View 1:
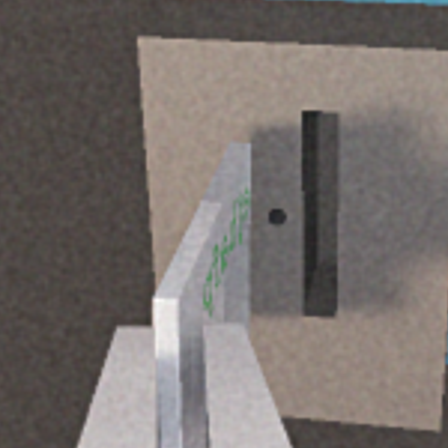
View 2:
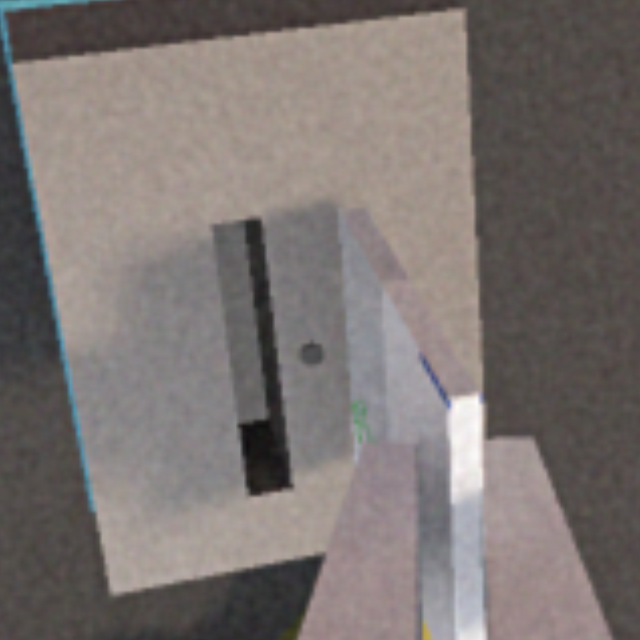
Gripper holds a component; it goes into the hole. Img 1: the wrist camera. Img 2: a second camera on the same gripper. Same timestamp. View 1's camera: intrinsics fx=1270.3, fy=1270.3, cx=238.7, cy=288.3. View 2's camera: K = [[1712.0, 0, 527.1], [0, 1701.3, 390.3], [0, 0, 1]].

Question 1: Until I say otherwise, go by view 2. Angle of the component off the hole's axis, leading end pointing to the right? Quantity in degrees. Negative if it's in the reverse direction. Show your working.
Leading end at [359, 342]
30 mm back along its center line: [461, 537]
If it were straight, that would be at [455, 538]
The difference has a component of 5.5 px to the right
At about 14.82 px/mm, that's 5.5 / 14.82 = 0.4 mm
Its back end leans asin(0.4 / 30) = 1° that way, so its leading end points to the left
Answer: -1

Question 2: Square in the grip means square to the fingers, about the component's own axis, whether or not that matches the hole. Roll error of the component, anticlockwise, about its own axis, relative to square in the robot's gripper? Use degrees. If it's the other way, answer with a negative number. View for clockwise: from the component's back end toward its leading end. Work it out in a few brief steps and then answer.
Across its leading end, its midline runs from [347, 344] to [372, 340]
Square in the fingers, that would run from [347, 344] to [372, 340]
So it's rolled about 0°
Answer: 0

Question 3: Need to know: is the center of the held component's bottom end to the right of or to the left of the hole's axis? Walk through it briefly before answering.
Leading end at [359, 342], hole at [254, 363]
Gap along the axis ≈ 2.8 mm
Pushed straight in, it lands at [352, 327]
Its miss has a component of 104.1 px to the right
Scale that way ≈ 12.09 px/mm
Offset = 104.1 / 12.09 = 8.6 mm
Answer: Right

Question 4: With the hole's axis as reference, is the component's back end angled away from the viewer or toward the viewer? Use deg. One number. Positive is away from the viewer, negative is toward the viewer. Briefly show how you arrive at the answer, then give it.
If it were straight, the component would be seen about 29° from end-on
It's seen about 30° from end-on
Its back end leans 30 - 29 = 1° away from the viewer, so its leading end points toward the viewer
Answer: 1
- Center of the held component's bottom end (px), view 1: [241, 240]
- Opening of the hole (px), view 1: [320, 219]
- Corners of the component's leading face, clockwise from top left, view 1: [231, 140], [250, 142], [250, 331], [232, 329]
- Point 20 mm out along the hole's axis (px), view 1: [292, 316]
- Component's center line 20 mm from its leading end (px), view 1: [199, 339]
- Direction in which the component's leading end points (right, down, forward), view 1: [0.20, -0.52, 0.83]
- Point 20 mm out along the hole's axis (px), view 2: [299, 486]
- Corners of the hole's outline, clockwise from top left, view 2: [211, 224], [261, 217], [293, 488], [247, 497]
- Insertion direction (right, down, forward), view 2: [-0.30, -0.47, 0.83]
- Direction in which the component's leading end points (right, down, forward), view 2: [-0.31, -0.47, 0.83]
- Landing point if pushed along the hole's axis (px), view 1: [245, 228]
